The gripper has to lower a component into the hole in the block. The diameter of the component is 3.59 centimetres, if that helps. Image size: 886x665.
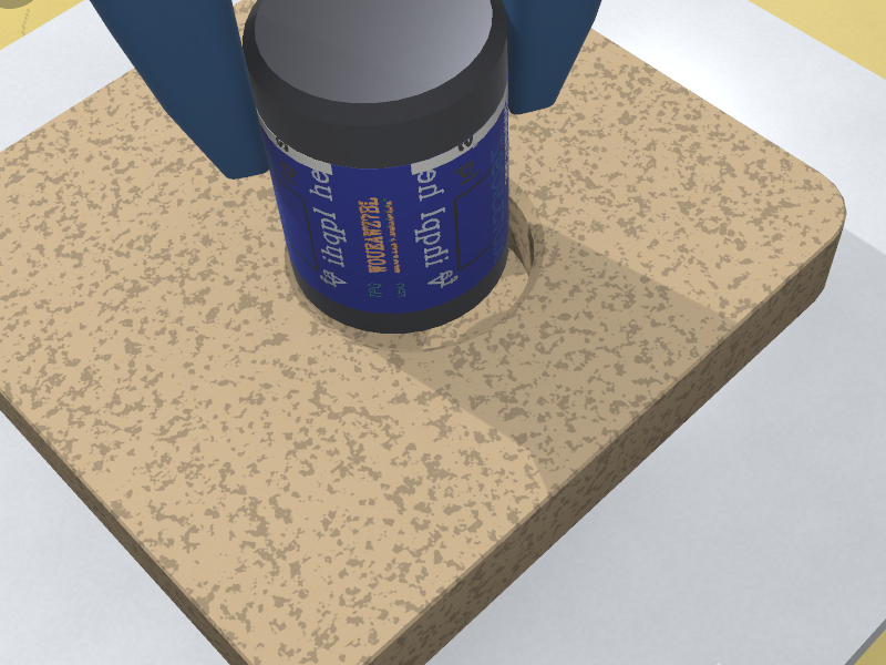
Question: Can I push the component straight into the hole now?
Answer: Not yet. Shift the component 2 mm right and 1 mm to the far side. Then slide it straight in.
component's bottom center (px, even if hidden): (400, 252)
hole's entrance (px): (414, 244)
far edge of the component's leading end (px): (392, 180)
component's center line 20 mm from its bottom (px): (390, 169)
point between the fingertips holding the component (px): (385, 123)
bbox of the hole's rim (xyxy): [295, 156, 533, 342]
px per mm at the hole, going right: 6.0
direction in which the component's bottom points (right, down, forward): [0.05, 0.57, 0.82]
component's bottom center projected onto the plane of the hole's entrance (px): (400, 252)
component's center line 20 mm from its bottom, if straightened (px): (390, 169)
